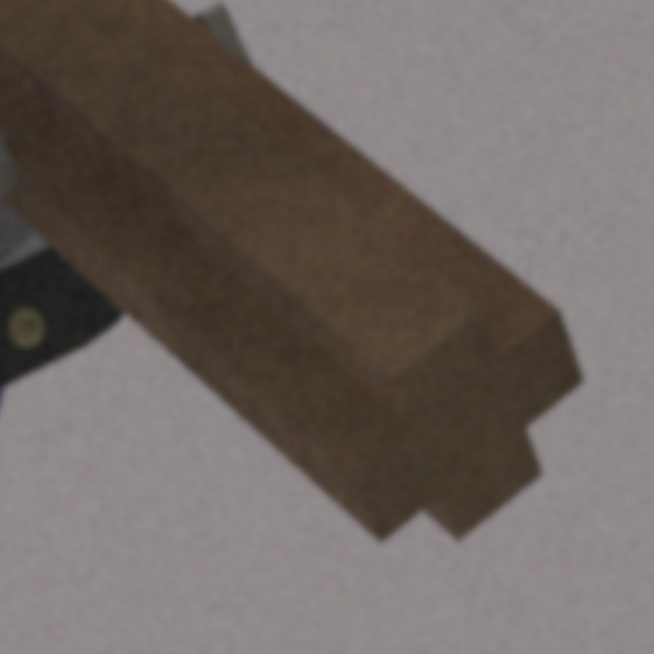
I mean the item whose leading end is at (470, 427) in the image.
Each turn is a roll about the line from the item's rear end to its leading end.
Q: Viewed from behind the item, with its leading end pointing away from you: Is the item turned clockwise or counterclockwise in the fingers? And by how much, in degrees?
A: 15° clockwise
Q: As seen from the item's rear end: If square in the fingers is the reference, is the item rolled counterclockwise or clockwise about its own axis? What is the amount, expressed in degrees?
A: 15° clockwise
